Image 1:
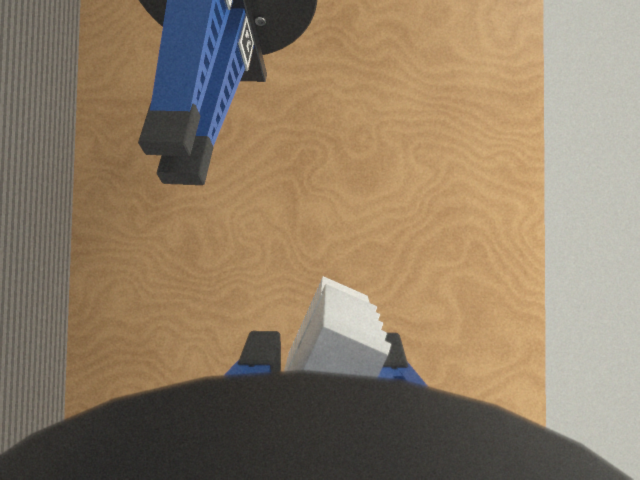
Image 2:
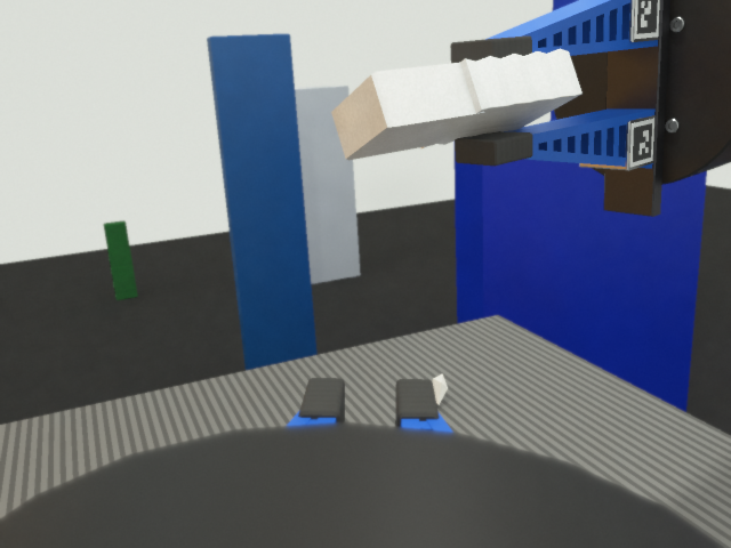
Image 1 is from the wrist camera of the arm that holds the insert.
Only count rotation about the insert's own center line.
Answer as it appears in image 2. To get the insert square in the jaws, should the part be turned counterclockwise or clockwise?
clockwise
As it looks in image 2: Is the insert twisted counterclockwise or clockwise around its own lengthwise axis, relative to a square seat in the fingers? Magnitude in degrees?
counterclockwise, 23 deg
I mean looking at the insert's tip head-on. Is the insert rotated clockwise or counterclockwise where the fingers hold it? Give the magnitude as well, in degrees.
counterclockwise, 23 deg
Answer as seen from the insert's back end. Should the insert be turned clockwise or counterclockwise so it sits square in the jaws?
counterclockwise
